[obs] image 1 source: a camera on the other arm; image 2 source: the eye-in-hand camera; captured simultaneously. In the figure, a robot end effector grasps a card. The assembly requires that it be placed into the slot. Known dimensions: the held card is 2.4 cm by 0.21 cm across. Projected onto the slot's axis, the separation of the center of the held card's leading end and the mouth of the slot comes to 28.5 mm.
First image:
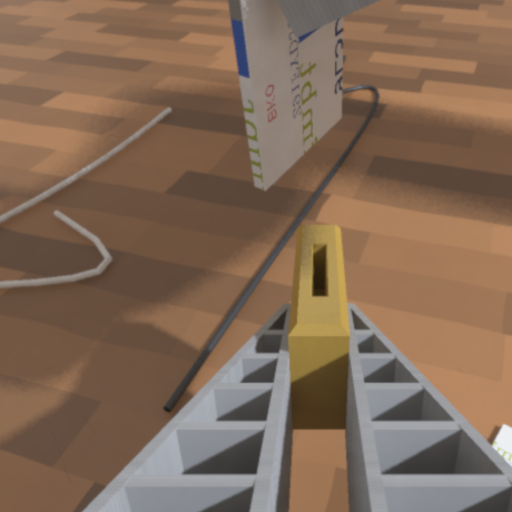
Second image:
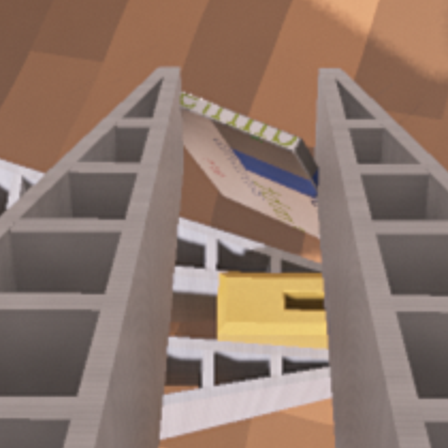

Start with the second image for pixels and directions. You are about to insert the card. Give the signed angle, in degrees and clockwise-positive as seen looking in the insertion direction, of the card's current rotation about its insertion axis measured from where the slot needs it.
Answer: +31.4°

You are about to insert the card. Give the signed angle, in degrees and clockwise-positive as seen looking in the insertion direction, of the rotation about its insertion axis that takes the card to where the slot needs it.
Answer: -31.4°

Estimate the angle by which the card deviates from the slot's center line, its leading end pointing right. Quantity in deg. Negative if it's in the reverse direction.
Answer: 18.2

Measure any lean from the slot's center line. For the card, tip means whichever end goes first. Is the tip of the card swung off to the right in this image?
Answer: Yes.

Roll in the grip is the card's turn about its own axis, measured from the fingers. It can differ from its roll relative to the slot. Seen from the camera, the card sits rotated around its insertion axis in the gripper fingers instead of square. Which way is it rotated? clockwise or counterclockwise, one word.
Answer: clockwise

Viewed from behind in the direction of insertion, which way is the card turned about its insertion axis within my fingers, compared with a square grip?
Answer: Clockwise

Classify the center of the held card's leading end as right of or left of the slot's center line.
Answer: Left
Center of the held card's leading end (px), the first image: [301, 151]
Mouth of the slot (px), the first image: [319, 267]
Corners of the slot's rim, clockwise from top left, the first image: [312, 243], [325, 243], [327, 295], [311, 295]
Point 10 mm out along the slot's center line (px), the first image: [319, 224]
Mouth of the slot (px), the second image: [355, 301]
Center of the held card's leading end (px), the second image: [289, 217]
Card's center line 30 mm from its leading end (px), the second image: [223, 121]
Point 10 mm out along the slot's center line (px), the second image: [361, 280]
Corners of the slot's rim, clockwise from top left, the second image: [284, 292], [425, 292], [427, 310], [284, 309]
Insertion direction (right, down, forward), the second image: [0.00, 0.50, 0.87]
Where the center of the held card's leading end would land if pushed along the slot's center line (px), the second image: [283, 283]
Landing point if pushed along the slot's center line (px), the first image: [304, 296]

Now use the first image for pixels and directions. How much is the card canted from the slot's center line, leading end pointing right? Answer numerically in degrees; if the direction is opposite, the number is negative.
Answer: 1.3

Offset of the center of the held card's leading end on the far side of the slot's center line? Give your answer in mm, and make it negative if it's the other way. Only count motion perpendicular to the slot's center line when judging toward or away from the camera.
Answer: -12.7

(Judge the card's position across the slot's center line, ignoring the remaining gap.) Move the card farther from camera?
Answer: Yes
